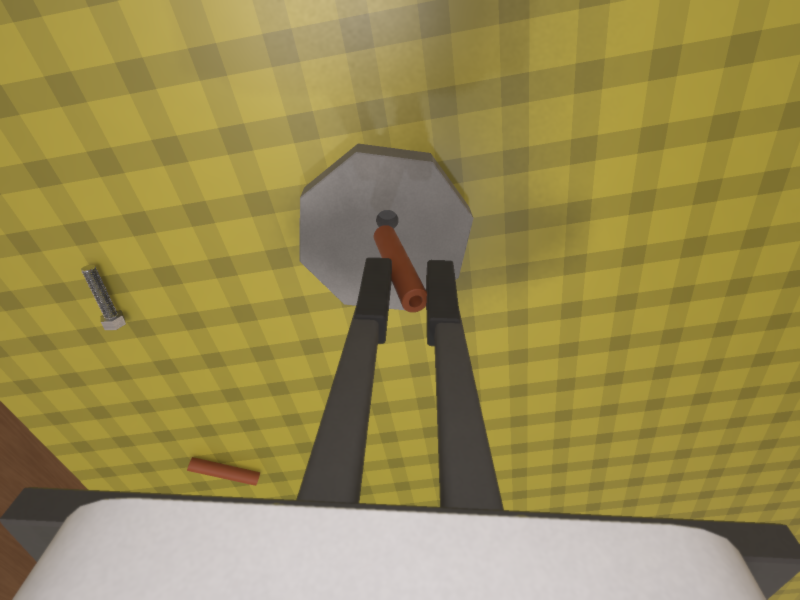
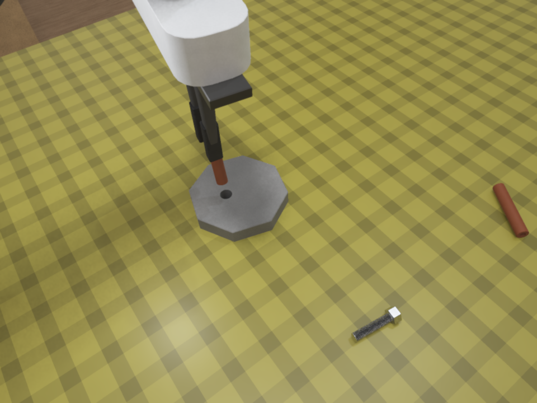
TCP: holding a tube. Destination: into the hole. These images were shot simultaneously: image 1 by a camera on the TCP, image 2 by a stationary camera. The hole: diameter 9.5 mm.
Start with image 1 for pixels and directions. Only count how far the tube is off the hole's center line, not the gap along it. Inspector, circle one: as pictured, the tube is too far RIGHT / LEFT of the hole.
Left

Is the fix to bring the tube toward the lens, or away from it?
Away from the lens, 1.3 mm.

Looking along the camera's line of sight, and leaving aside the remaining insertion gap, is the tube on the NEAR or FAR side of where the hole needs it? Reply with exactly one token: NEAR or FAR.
NEAR

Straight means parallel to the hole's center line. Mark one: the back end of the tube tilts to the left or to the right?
right

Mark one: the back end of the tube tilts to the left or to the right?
right
